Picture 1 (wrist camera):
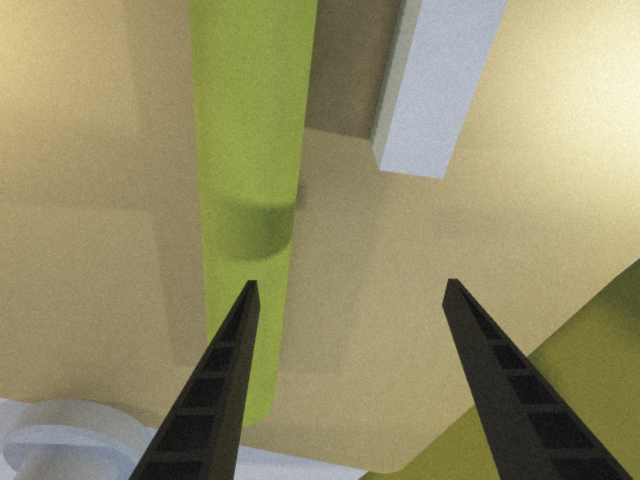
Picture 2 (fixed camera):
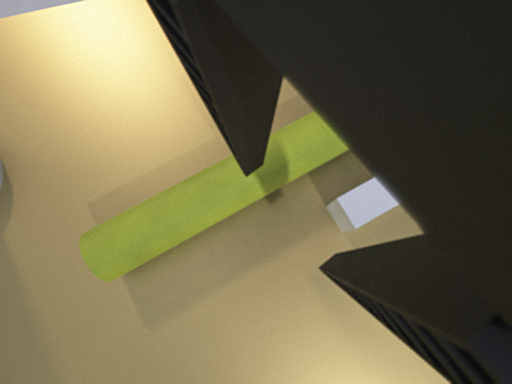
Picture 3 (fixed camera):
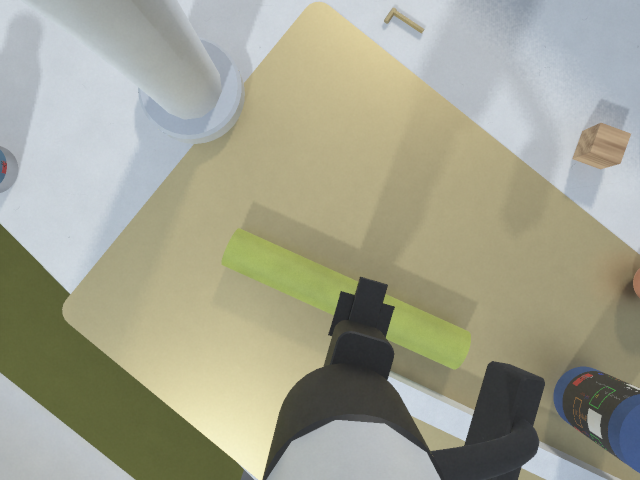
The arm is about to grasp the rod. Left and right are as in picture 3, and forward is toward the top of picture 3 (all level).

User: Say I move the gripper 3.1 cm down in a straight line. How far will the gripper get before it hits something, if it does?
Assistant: About 1.6 cm
